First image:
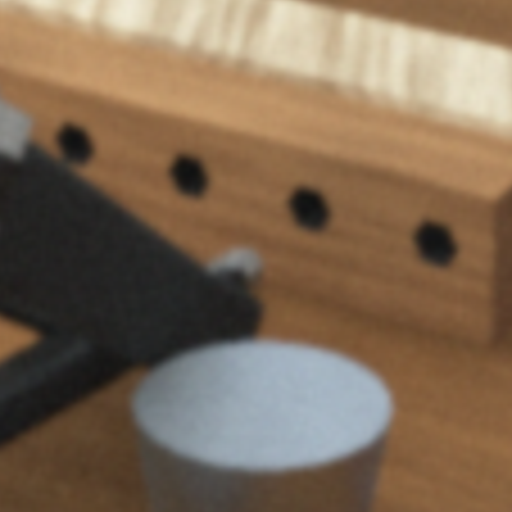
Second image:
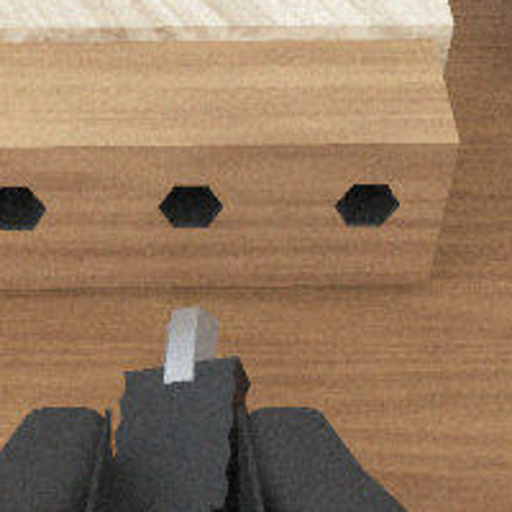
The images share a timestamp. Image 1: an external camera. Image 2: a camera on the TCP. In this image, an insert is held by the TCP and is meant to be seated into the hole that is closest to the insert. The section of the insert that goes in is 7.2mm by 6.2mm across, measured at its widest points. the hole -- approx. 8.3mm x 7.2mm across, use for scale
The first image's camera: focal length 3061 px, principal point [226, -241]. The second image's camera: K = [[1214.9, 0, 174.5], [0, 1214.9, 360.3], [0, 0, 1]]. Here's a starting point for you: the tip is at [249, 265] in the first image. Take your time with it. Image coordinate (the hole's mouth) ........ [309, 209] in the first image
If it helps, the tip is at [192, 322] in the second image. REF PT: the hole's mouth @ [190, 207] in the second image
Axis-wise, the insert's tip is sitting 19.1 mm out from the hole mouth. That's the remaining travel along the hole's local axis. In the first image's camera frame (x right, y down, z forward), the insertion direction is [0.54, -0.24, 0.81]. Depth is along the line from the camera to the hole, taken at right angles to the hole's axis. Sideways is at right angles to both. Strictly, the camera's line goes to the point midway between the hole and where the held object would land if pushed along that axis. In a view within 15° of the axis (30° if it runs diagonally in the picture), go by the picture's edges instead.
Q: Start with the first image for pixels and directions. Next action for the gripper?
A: Tilt the insert's rear end 4° down in the image and 4° towards the camera, pivoting on its tip. Turn it 18° clockwise, as seen from its rear end. Move the insert 2 mm up in the image and 2 mm towards the camera. Then slide it straight in.
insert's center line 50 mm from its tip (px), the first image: [48, 376]
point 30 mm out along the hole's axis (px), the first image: [214, 275]
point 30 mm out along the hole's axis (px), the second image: [196, 373]
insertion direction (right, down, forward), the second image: [-0.01, -0.77, 0.64]
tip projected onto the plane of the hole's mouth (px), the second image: [189, 221]
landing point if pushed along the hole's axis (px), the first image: [308, 223]
